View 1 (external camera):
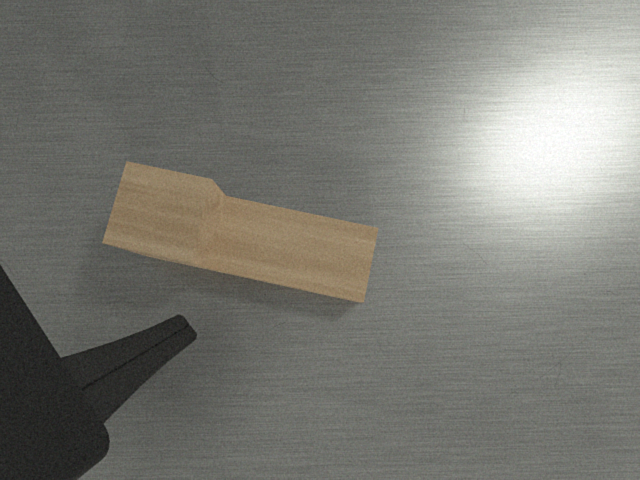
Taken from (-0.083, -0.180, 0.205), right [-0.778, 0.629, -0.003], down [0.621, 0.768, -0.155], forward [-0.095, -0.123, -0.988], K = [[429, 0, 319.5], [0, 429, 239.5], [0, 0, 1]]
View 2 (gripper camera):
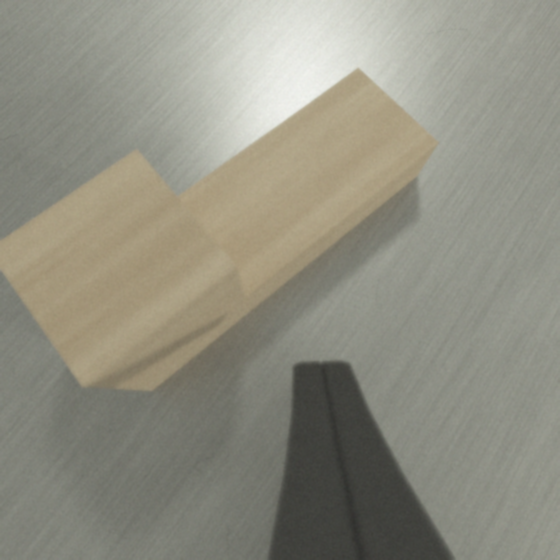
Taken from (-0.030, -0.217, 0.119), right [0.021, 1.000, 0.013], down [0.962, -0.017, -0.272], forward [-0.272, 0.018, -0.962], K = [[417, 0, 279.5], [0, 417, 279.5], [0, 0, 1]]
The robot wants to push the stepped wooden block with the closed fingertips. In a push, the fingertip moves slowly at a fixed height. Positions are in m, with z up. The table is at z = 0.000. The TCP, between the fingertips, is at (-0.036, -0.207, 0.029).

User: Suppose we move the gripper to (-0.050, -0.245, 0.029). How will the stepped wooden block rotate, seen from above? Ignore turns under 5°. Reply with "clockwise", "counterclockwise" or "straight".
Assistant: clockwise

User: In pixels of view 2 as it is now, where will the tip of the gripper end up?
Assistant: (145, 306)

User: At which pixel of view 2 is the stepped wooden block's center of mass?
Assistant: (225, 237)

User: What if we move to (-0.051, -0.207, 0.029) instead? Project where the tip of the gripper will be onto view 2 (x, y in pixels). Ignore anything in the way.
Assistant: (317, 300)
